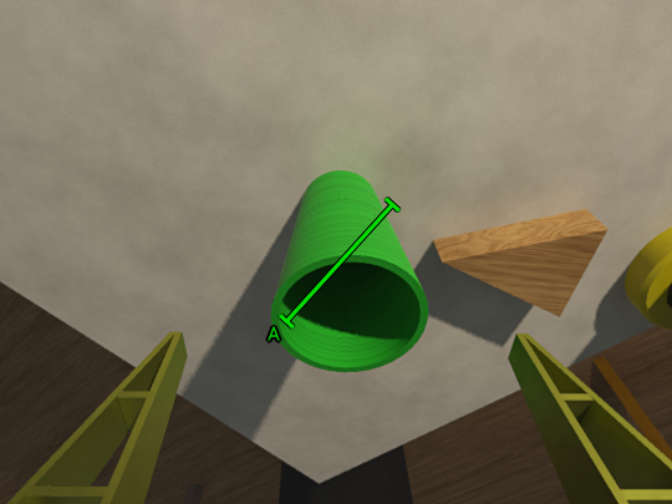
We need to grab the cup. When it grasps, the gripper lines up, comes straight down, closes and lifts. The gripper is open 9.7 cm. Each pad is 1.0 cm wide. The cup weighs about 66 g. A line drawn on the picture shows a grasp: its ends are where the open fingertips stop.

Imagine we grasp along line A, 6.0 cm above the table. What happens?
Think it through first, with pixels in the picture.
Open fingertips: (286, 321) and (392, 204)
Way in: clear.
The fingers overlap it by 4.8 cm from their tips.
Width at the pads: 6.9 cm
Once gripped, the pads press on it head-on.
Weight: about 66 g
Center of mass: (343, 249), 0.0 cm horizontally from the middle of where it's gripped
The pads can hold that.
Answer: It's held firmly, and lifts cleanly.
